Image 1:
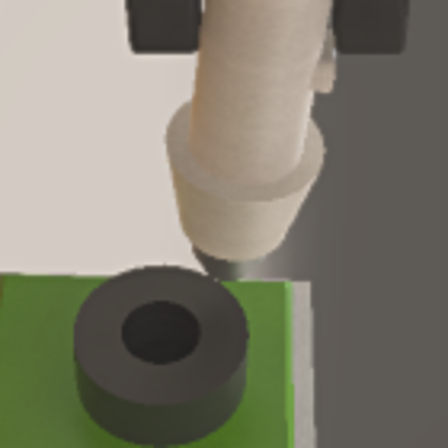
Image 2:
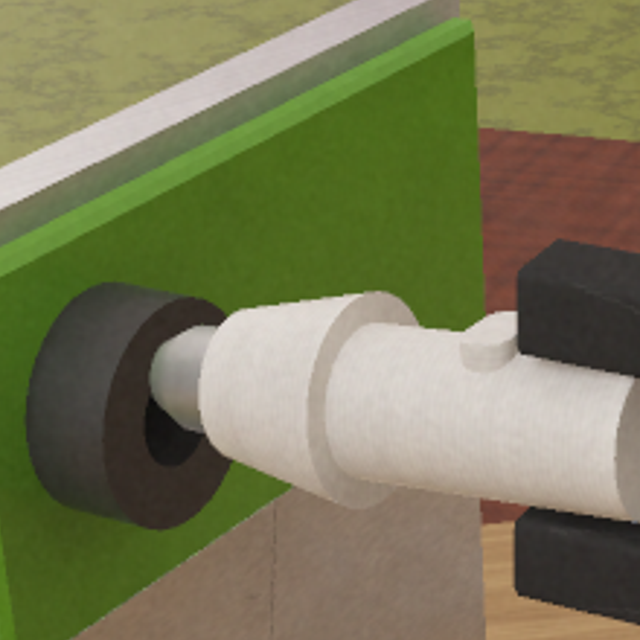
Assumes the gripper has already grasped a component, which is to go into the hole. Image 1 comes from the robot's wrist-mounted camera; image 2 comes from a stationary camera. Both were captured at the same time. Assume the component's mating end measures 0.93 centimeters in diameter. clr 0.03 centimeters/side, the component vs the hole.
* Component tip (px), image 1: (226, 262)
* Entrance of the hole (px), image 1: (161, 332)
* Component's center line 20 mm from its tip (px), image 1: (243, 150)
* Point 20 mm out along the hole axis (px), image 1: (159, 225)
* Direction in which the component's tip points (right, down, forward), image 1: [-0.10, 0.68, 0.73]
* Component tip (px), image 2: (172, 374)
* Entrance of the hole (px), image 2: (177, 414)
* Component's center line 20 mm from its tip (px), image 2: (357, 399)
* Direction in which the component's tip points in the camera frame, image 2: [-0.82, -0.18, 0.54]
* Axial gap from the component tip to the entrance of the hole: 5.7 mm
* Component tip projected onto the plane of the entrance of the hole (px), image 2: (122, 363)
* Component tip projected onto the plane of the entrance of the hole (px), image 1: (225, 291)
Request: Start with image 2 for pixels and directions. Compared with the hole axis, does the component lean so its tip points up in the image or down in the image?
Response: Down
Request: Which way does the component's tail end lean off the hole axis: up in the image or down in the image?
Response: Up
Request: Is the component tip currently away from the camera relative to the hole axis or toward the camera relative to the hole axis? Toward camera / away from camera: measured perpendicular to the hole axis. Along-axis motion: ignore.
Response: Toward
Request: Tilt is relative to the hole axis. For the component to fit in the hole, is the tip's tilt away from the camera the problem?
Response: Yes
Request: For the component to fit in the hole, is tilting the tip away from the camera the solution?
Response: No
